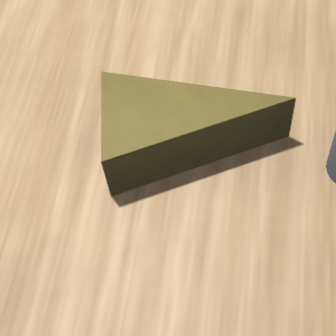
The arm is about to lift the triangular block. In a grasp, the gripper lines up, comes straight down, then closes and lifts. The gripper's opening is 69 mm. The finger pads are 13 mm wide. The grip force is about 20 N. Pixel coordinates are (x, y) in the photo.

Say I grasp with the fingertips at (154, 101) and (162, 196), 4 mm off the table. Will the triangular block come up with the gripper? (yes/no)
yes
